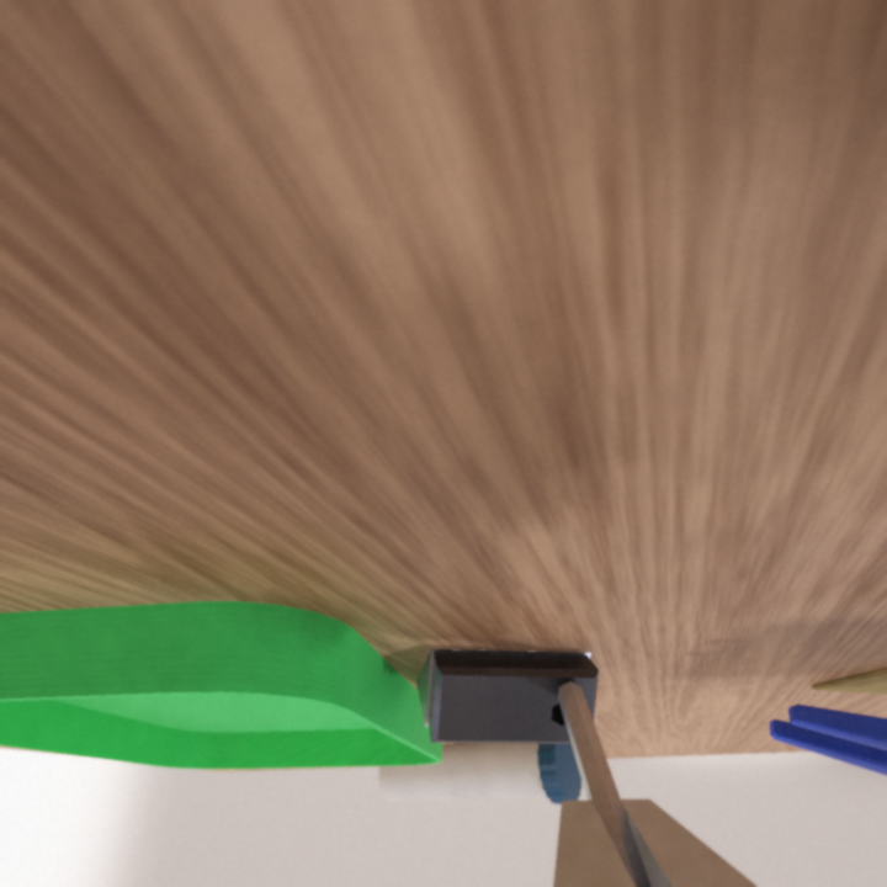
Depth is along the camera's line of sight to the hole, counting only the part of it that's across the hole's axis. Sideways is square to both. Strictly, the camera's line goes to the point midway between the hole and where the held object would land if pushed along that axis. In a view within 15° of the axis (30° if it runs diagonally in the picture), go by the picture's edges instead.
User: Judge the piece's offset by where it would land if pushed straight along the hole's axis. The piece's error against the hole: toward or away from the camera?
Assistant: Toward

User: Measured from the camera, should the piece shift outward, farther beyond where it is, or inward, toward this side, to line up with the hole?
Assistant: Outward

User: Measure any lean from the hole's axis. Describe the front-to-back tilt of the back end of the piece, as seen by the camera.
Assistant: Leaning away from the camera

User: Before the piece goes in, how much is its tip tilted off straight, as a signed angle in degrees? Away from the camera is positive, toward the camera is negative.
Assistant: -8°

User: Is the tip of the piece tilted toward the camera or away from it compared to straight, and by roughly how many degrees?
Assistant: Toward the camera, 8°

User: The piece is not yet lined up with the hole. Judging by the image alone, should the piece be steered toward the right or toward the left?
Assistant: Toward the left

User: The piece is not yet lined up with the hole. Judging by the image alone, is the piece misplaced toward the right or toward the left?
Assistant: Toward the right

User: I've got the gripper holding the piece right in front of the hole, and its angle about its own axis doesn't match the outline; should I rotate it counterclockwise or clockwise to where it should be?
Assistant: Rotate it 6° clockwise.

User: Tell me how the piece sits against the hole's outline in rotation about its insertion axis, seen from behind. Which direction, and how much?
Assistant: Counterclockwise, 6 degrees

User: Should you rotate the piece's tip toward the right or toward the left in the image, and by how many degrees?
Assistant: Toward the left, 10°
